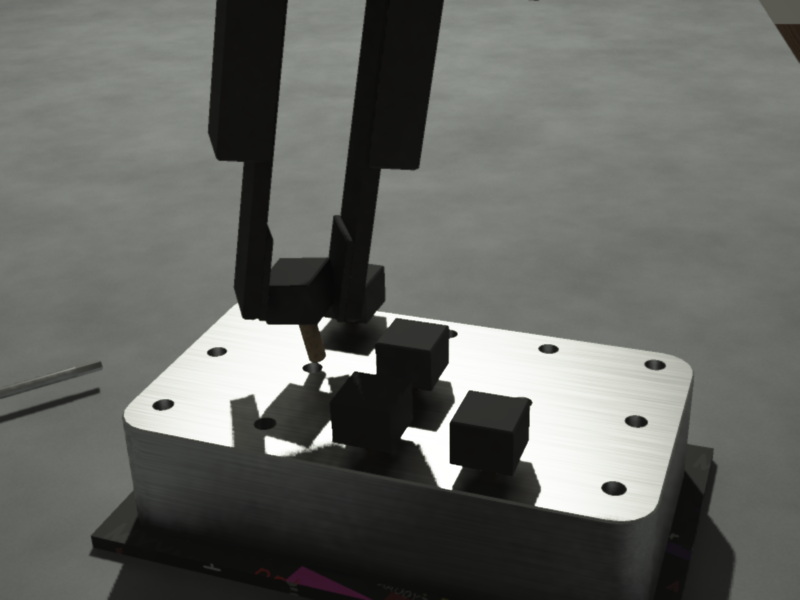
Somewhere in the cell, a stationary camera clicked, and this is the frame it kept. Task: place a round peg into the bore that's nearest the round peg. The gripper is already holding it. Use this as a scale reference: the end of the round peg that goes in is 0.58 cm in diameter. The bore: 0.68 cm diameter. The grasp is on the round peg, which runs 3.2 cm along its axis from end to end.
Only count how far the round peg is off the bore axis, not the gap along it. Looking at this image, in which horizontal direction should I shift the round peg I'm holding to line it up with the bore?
To the left.

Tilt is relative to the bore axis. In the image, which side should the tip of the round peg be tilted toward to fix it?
Left

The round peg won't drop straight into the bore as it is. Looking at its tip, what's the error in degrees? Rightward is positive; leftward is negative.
+11°

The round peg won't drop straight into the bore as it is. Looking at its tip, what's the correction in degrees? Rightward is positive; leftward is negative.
-11°
